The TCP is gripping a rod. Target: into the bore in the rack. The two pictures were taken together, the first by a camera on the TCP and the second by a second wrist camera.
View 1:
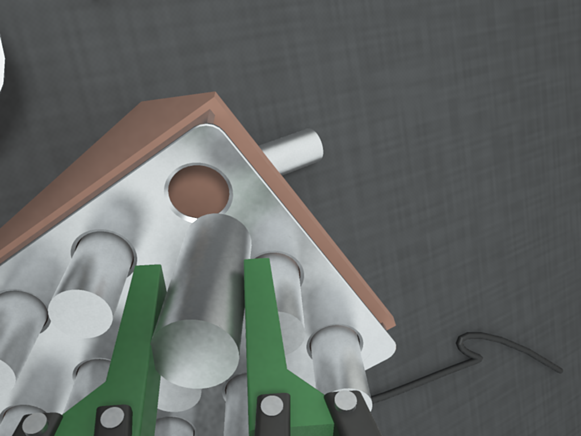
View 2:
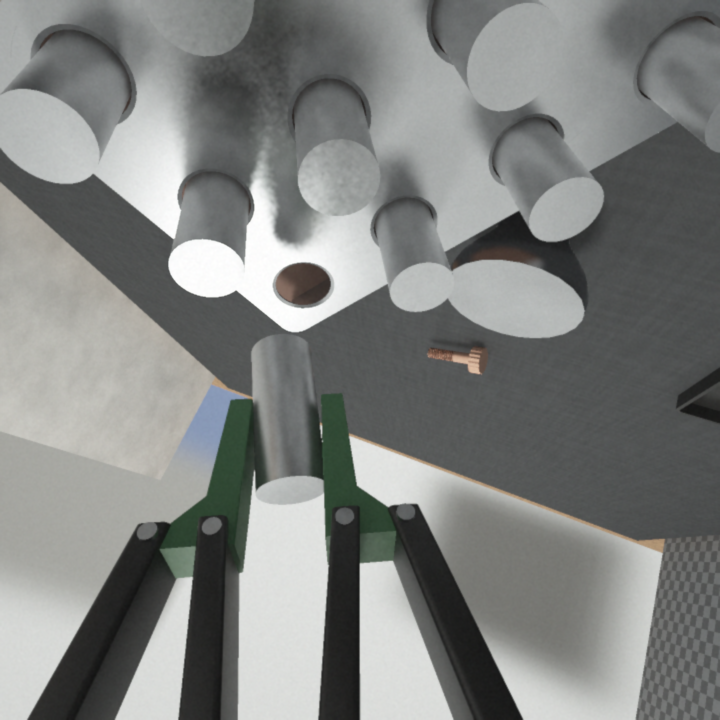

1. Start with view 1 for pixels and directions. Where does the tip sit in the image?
[218, 243]
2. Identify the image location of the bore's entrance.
[198, 193]
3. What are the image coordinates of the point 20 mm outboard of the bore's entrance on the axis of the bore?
[193, 222]
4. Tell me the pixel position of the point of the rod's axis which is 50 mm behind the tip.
[195, 351]
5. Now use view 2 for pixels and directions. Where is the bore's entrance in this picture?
[303, 286]
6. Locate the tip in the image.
[281, 353]
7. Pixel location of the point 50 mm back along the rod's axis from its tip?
[291, 487]
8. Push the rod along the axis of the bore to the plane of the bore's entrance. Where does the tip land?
[280, 288]
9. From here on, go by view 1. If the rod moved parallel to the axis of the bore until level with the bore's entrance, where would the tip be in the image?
[223, 191]
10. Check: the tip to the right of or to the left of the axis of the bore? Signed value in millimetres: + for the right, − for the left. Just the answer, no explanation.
9
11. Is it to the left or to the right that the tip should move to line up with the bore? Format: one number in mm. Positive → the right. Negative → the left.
-9
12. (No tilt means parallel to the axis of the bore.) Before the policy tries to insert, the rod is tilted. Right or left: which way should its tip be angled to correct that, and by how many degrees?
Left, 3 degrees
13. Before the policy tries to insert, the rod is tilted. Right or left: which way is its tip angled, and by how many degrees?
Right, 3 degrees
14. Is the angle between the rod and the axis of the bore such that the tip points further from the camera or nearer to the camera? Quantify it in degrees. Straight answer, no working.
further, 2°
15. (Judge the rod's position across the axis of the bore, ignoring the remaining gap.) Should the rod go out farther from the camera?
Yes
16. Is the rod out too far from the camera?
No
